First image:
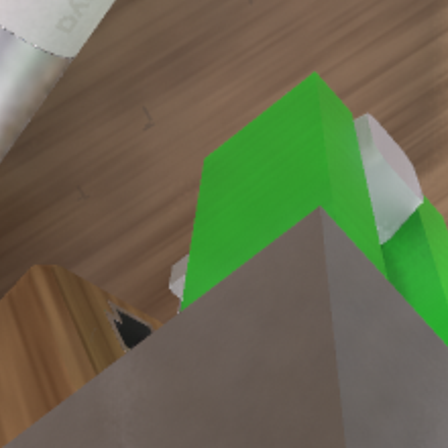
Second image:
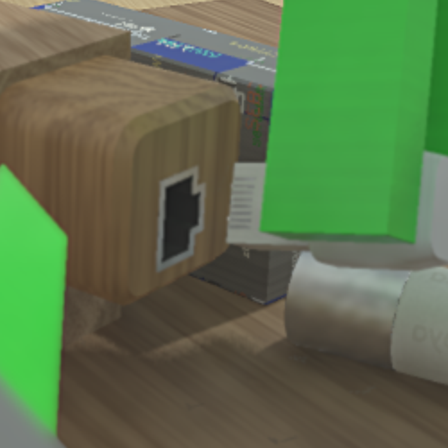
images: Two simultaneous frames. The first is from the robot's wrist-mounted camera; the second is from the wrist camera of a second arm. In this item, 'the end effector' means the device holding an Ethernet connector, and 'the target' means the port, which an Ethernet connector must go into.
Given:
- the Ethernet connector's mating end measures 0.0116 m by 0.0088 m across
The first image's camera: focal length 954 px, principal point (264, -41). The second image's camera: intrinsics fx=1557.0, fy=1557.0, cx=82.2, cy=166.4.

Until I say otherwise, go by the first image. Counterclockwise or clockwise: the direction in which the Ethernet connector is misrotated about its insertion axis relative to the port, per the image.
clockwise

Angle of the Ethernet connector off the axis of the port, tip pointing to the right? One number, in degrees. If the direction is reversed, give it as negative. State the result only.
-9.8

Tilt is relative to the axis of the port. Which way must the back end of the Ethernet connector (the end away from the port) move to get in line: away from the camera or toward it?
Away from the camera

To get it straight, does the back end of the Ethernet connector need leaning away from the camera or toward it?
Away from the camera

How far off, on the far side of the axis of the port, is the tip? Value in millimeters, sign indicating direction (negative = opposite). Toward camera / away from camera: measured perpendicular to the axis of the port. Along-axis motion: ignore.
-4.4

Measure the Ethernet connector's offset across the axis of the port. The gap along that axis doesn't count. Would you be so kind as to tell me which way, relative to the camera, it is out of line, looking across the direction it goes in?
Toward the camera

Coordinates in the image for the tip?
(196, 305)

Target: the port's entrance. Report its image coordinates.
(147, 347)

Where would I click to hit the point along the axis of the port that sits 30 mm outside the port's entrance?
(294, 183)

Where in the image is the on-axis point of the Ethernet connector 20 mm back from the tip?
(312, 217)

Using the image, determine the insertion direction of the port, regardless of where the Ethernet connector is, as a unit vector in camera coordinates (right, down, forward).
[-0.68, 0.73, -0.05]

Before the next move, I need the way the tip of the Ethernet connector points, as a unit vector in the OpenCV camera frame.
[-0.76, 0.63, 0.15]

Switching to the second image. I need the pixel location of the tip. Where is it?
(242, 206)

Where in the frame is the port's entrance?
(177, 218)

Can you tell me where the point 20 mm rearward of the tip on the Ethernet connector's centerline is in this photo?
(362, 208)

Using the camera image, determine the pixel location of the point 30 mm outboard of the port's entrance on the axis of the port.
(353, 273)

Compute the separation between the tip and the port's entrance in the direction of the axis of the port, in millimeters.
9.8

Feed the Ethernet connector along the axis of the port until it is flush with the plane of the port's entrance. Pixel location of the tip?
(187, 190)

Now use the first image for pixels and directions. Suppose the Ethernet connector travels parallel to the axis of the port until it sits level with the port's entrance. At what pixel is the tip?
(146, 361)

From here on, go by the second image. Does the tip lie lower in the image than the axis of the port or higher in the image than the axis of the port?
Higher

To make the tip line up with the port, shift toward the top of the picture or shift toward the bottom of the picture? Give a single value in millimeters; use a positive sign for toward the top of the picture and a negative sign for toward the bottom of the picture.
-4.5
